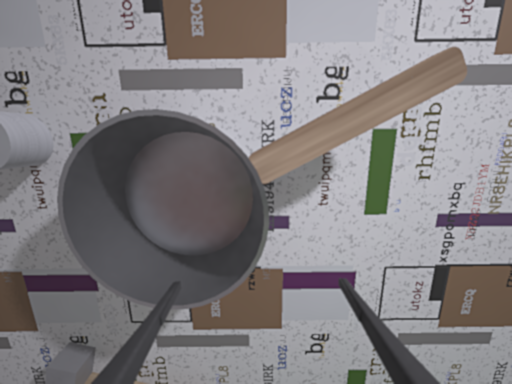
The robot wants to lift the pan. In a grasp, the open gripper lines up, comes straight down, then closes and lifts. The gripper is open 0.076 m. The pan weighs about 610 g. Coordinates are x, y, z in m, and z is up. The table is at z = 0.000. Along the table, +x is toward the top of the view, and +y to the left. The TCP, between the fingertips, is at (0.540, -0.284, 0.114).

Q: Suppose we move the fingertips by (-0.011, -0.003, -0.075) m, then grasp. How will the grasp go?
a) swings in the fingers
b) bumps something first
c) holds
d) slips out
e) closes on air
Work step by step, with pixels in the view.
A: Open fingertips: (215, 238) and (308, 236)
Their height above the table: 0.039 m
Way in: clear.
The fingers overlap it by 0.025 m from their tips.
Width at the pads: 0.008 m
Once gripped, the pads press on it about 25° from head-on.
Weight: about 610 g
Center of mass: (191, 199), 0.063 m horizontally from the middle of where it's gripped
That's more twist than the pads can resist.
Answer: a
